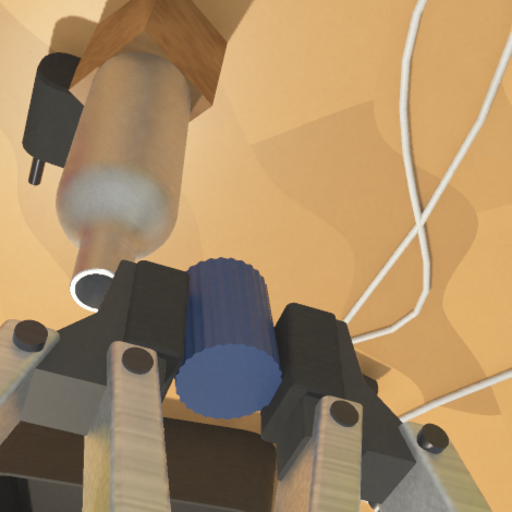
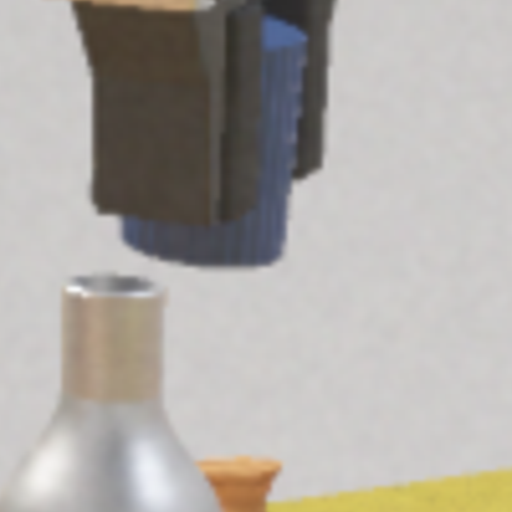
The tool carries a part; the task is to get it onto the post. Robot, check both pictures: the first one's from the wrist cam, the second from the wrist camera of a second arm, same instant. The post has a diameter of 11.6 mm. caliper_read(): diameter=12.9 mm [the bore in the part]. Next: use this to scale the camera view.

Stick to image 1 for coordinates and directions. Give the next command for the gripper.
Tilt the part's tail end 5° left and 3° farther from the camera, pivoting on its leading end. Shift the part 22.5 mm left and 11.9 mm farther from the camera. Then guide it straight on.
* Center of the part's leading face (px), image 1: (220, 294)
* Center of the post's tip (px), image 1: (98, 291)
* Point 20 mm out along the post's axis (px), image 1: (82, 368)
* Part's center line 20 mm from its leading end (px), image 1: (228, 375)
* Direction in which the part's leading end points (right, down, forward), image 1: [-0.08, -0.60, 0.80]
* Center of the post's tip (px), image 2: (114, 283)
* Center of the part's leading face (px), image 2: (202, 244)
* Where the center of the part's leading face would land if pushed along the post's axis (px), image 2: (199, 336)
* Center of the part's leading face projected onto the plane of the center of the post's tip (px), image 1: (221, 260)
